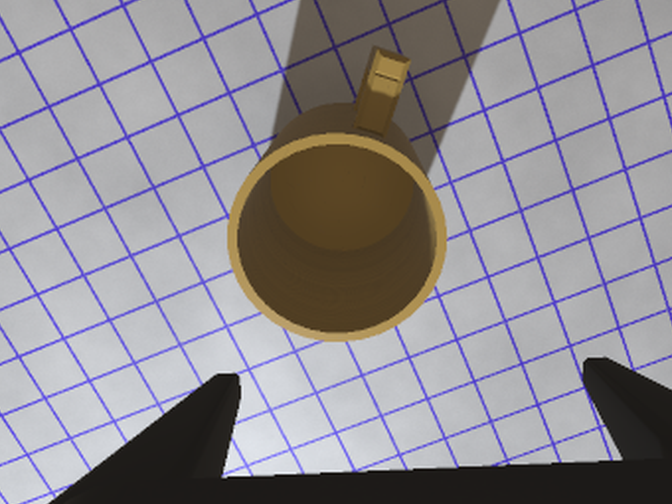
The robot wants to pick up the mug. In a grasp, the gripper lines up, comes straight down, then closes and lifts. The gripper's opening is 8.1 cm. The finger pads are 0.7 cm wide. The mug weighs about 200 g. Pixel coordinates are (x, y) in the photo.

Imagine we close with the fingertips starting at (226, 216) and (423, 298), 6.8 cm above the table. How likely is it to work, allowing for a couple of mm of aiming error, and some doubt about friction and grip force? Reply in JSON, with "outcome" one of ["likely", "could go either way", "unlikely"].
{"outcome": "likely"}
